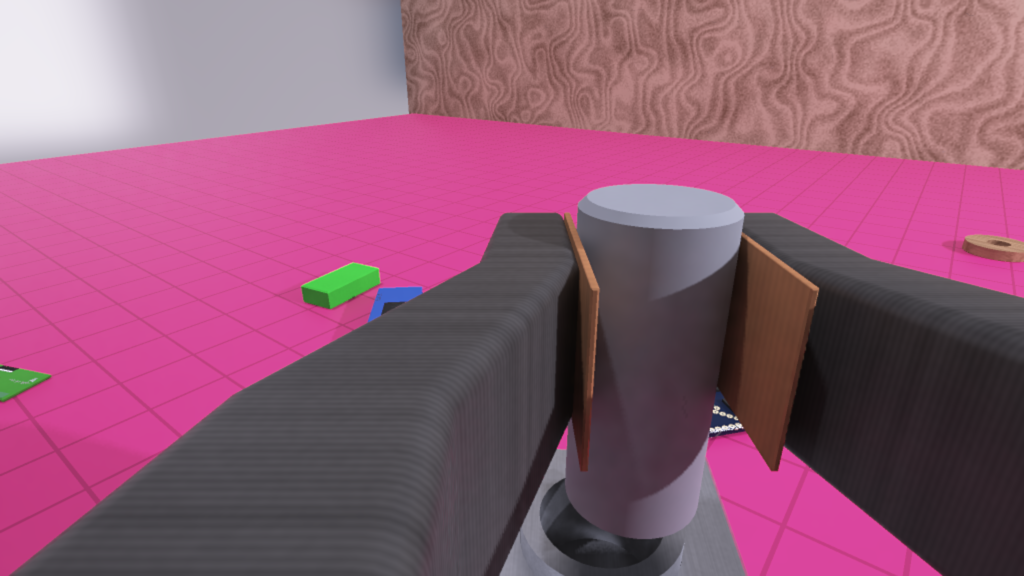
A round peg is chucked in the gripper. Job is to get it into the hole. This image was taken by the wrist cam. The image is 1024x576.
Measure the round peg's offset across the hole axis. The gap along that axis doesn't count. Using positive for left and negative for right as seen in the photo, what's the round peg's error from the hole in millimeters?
-4.2 mm

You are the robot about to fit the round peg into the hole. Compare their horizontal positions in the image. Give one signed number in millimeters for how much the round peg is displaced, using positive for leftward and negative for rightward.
-4.2 mm

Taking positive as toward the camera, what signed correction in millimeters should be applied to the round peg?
-1.6 mm

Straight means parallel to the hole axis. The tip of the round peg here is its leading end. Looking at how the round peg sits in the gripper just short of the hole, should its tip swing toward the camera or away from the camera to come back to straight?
Its tip should swing 1.6° away from the camera.

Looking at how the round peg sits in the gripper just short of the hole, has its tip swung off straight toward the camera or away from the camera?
Its tip has swung 1.6° toward the camera.
